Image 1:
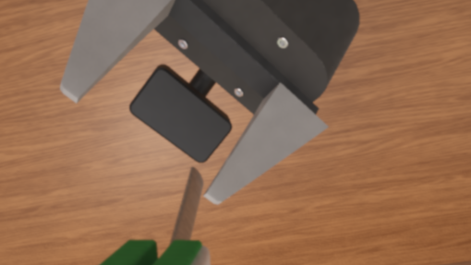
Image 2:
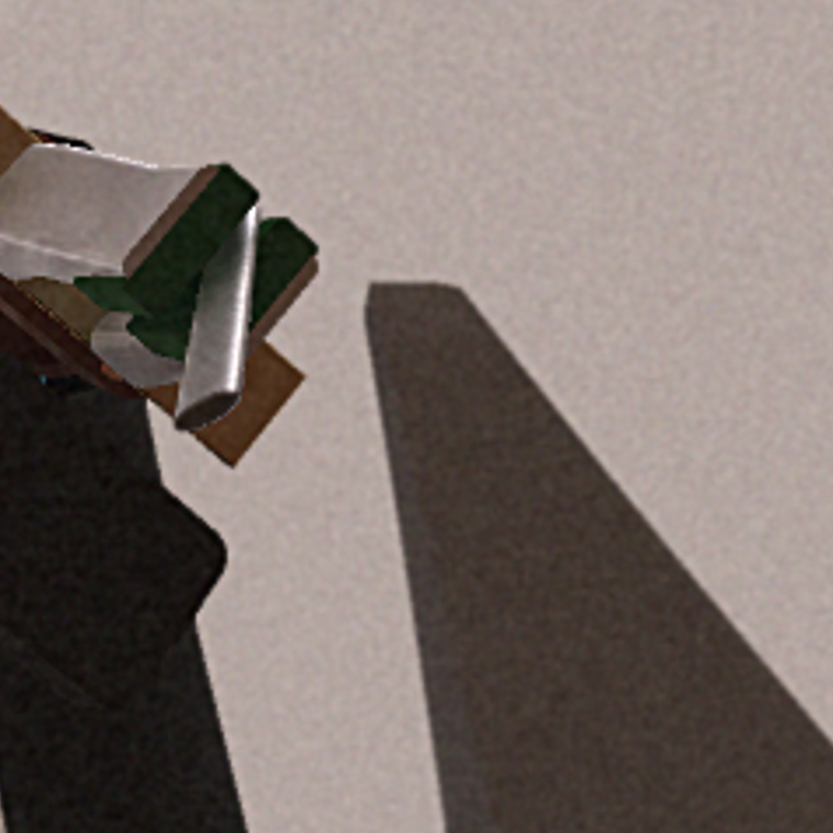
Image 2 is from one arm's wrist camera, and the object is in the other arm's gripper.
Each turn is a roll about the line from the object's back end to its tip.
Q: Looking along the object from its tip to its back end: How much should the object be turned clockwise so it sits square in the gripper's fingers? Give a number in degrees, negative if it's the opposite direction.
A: -15
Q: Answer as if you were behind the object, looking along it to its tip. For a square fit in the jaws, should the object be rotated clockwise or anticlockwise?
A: Clockwise
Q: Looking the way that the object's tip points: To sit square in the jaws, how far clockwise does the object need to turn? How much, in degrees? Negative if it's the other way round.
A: 15
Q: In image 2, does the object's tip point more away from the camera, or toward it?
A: Toward
